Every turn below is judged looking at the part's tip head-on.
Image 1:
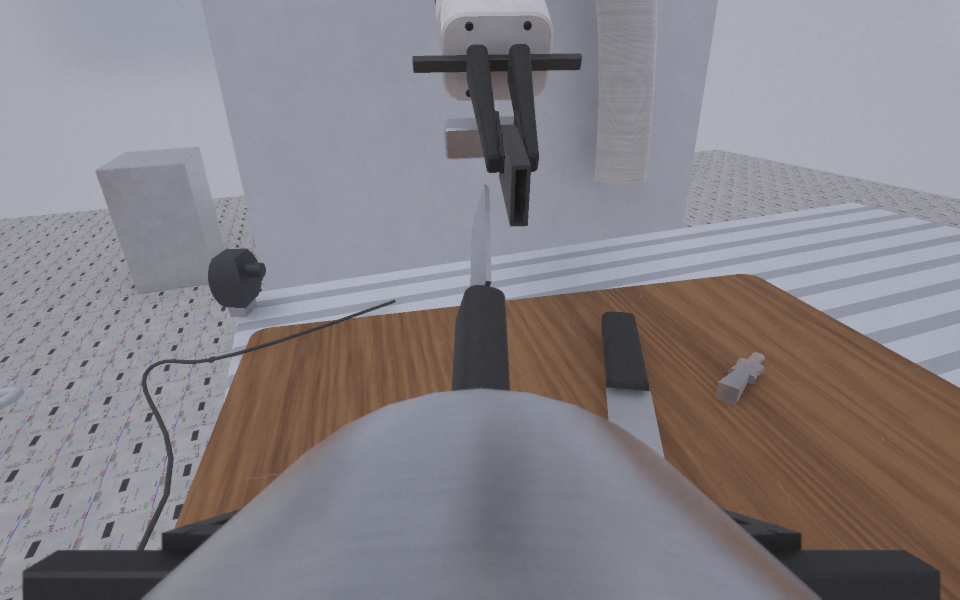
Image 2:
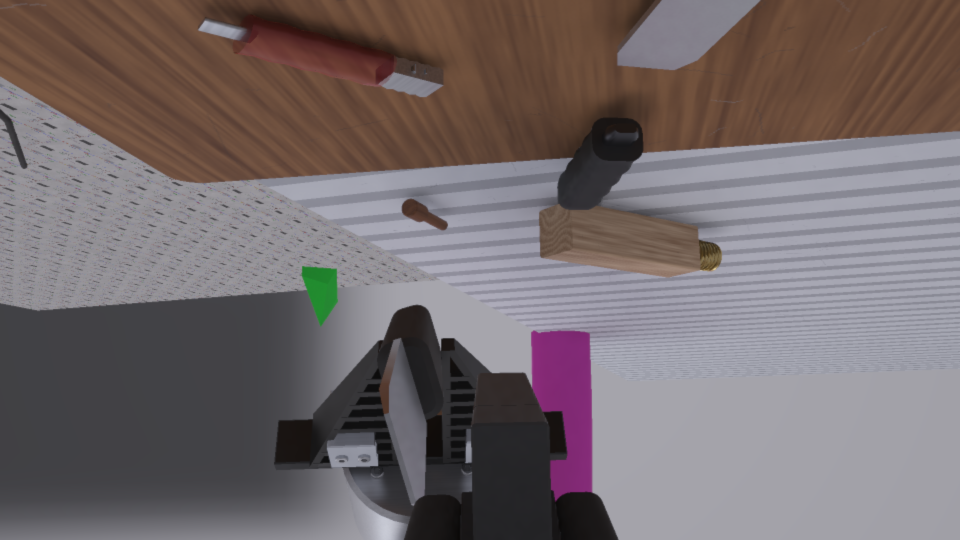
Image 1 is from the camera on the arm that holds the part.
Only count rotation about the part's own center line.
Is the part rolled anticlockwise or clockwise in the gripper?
anticlockwise
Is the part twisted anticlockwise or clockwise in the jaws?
anticlockwise
